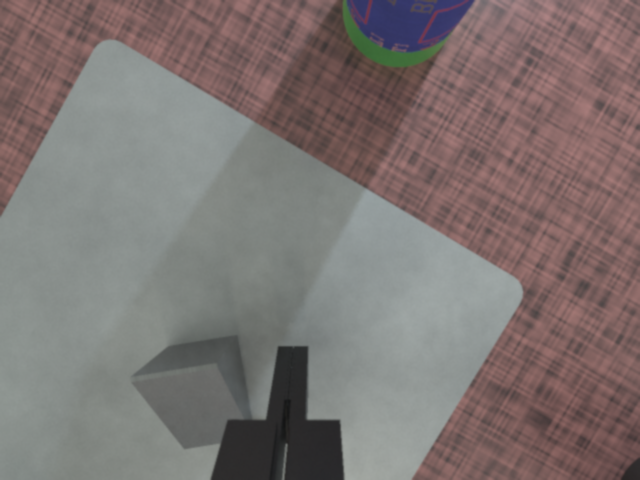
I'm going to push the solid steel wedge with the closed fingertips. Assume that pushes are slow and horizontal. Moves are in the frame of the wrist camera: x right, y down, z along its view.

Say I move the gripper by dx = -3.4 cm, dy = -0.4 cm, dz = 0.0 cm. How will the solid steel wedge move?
It slides, and turns counterclockwise by about 15° (seen from above).

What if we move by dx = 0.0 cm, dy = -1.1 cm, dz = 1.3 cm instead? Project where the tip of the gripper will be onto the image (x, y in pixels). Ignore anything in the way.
(295, 333)
